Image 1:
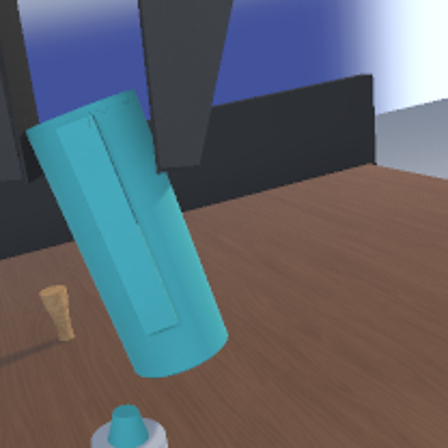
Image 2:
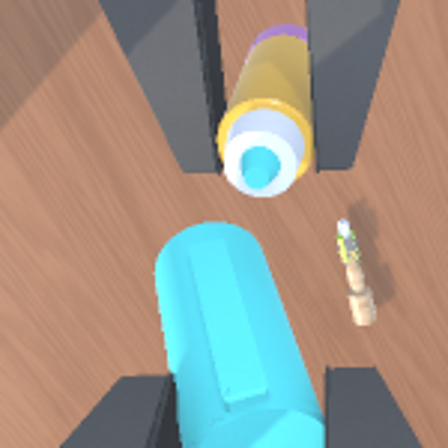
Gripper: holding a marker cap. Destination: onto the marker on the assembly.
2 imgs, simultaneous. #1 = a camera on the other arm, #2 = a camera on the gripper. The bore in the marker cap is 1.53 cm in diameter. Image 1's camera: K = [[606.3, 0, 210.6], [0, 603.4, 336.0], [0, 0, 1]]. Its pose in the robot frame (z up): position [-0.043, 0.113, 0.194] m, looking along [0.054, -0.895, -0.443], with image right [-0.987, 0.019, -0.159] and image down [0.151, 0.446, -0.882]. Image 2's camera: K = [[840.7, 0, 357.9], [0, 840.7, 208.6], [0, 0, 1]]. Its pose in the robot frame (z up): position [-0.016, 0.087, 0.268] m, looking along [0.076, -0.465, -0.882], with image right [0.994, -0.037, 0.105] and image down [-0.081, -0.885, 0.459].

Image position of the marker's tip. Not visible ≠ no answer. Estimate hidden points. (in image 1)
(125, 411)

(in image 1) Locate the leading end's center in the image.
(181, 352)

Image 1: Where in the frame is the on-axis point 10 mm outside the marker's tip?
(119, 358)

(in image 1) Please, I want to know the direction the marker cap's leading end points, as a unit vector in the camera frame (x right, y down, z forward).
[0.34, 0.87, 0.37]

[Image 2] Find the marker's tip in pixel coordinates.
(256, 178)

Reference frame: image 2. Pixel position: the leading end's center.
(210, 268)

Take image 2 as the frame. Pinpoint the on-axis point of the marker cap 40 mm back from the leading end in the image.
(253, 431)

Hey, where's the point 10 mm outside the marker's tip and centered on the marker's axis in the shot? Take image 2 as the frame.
(248, 207)

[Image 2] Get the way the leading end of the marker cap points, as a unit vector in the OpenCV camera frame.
[-0.29, -0.49, 0.82]

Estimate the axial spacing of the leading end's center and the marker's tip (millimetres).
3 mm

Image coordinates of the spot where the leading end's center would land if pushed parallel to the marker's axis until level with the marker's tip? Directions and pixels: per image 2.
(213, 259)

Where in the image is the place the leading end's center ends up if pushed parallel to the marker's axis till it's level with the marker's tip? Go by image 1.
(182, 365)

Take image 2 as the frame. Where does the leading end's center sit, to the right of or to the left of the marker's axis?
left

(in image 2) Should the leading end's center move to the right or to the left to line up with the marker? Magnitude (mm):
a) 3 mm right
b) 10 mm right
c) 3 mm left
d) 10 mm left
a

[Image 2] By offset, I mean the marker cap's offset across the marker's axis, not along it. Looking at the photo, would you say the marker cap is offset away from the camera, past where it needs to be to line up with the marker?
Yes

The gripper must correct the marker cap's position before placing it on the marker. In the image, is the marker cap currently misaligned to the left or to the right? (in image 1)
To the right

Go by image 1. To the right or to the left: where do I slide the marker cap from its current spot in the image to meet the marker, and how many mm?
To the left, 11 mm

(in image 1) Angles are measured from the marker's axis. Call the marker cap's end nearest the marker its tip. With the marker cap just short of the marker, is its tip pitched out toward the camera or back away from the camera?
Out toward the camera

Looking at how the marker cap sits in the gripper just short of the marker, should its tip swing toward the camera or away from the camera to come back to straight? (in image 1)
Its tip should swing 5° away from the camera.
